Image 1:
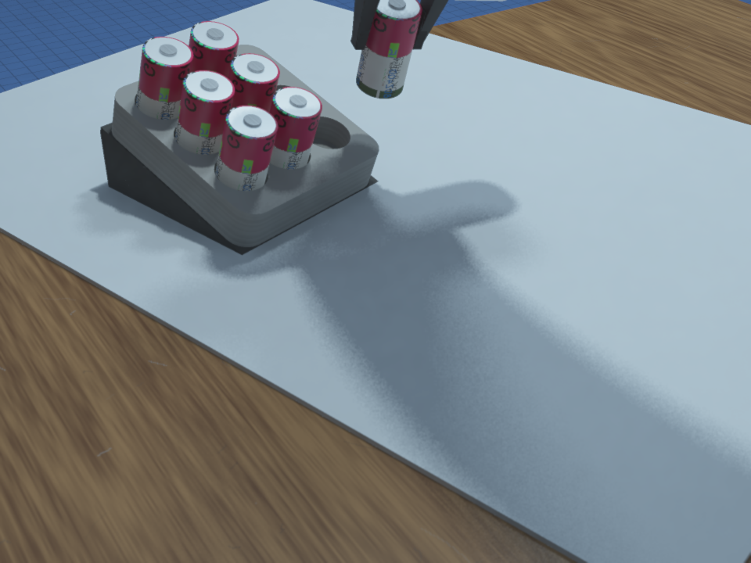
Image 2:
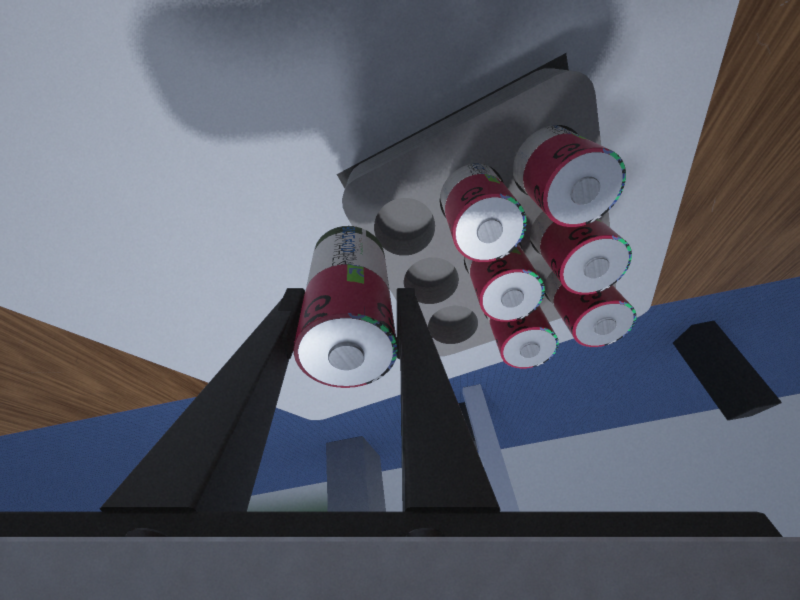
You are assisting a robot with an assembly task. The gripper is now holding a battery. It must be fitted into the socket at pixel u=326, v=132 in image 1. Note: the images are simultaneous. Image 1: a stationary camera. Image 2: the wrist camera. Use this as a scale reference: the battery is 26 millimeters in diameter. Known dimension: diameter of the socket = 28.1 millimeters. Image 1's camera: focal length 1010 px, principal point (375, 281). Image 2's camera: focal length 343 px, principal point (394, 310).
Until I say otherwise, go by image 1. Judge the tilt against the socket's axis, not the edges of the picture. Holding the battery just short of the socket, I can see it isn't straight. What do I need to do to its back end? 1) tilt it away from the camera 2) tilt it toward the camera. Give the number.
1
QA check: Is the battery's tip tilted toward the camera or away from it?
The tip is tilted 3° away from the camera.
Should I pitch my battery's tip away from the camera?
No.
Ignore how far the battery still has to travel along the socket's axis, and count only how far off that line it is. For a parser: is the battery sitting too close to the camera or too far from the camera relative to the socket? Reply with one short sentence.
It is too far from the camera.
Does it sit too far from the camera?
Yes.
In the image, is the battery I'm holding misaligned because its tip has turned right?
Yes
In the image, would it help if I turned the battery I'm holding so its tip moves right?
No
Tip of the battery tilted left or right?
Right
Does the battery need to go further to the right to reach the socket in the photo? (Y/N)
N
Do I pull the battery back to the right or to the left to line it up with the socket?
left
